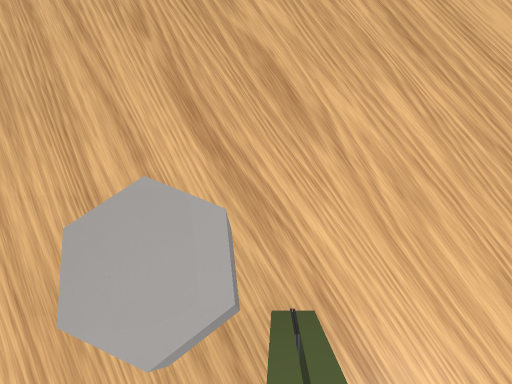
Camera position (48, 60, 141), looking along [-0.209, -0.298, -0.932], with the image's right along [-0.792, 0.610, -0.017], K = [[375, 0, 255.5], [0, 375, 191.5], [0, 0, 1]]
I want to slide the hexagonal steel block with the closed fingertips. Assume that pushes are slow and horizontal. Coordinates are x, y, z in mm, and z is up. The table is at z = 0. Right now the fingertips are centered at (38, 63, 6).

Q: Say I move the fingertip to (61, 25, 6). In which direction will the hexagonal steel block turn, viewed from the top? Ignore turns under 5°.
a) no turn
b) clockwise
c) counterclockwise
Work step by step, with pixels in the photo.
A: The push goes from (292, 325) to (174, 278).
In the photo, it goes mostly left.
The center of mass is at (156, 271). Projected to the push's height, it's at (161, 274).
The push's line passes through the center of mass.
Pushing left, through the center of mass, slides it with almost no turn.
Answer: a
